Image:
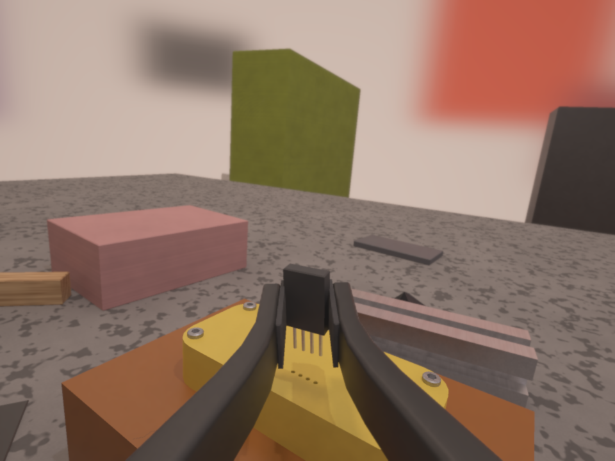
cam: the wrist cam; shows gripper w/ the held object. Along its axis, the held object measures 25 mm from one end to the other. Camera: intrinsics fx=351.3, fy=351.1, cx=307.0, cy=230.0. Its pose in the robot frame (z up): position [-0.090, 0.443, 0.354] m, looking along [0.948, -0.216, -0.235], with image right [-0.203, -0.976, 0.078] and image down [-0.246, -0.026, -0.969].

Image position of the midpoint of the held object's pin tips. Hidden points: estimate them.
[307, 351]
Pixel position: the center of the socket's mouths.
[304, 376]
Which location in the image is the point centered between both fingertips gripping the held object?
[306, 298]
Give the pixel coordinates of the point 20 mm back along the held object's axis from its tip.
[306, 285]
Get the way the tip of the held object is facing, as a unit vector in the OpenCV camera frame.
[0.02, 0.94, 0.34]
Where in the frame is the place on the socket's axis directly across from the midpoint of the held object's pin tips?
[306, 346]
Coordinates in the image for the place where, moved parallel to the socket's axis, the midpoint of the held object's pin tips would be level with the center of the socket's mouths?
[305, 381]
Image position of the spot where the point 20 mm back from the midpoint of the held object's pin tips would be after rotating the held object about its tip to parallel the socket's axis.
[313, 282]
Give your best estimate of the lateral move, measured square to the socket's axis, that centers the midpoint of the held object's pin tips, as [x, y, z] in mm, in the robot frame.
[2.1, -0.2, 0.0]
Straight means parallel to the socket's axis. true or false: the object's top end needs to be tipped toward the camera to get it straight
false
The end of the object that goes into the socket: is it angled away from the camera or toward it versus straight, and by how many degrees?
Away from the camera, 7°
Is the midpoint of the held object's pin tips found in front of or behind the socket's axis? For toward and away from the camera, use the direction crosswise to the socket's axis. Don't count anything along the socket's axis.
in front
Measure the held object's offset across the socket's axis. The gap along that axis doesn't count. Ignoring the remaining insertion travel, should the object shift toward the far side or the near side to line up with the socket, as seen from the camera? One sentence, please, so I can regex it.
It should shift toward the far side.
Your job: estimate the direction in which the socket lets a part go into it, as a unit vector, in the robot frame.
[0.00, 0.00, -1.00]
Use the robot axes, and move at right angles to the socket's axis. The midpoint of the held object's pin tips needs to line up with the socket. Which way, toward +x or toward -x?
+x
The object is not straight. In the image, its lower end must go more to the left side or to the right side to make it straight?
left
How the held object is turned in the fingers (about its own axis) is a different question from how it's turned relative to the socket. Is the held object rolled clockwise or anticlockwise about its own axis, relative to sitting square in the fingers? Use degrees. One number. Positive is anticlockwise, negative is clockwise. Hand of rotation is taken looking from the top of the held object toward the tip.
-26
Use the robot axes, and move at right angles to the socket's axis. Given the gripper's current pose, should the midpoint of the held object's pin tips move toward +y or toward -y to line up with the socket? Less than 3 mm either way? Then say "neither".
neither
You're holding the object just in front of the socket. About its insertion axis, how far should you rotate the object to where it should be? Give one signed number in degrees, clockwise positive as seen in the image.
+8°
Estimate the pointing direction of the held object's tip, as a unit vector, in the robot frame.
[0.09, -0.11, -0.99]
